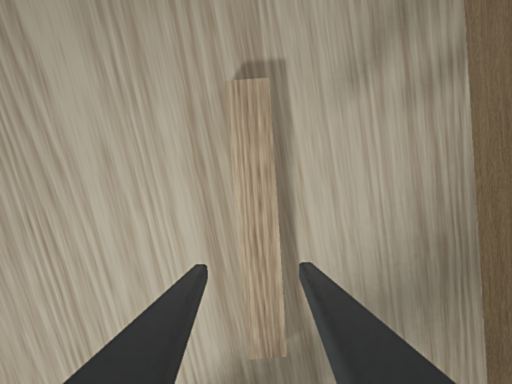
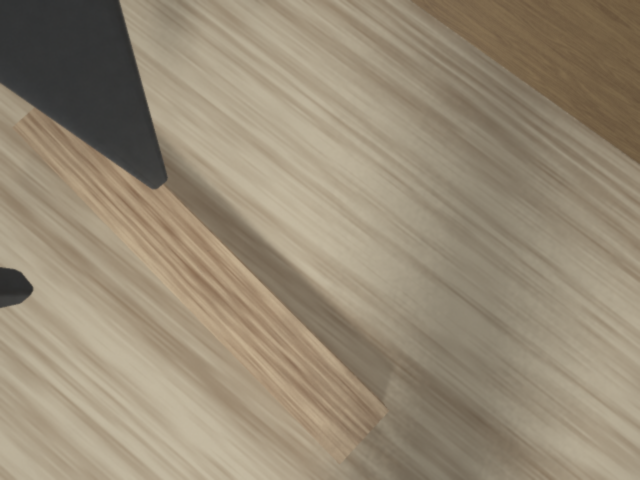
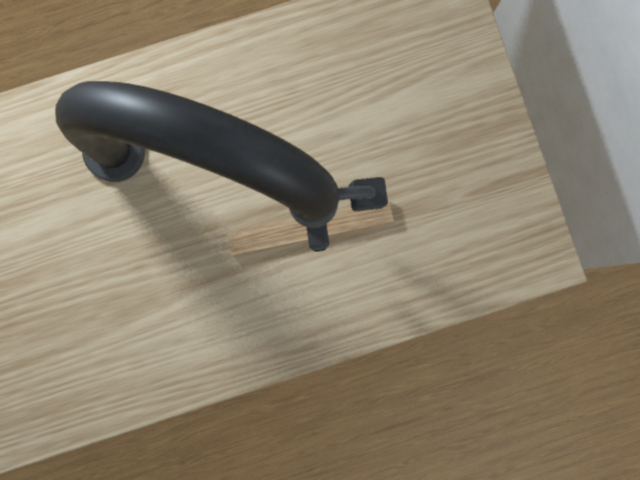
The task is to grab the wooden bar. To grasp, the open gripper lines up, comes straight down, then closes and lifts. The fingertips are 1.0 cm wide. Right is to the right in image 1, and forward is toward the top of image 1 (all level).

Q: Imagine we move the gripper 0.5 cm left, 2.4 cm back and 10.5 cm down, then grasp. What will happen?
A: A finger hits the wooden bar on the way in.

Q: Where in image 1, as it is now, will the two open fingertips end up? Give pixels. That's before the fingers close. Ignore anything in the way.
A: (221, 246) and (273, 245)

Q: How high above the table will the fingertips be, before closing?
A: 1.1 cm
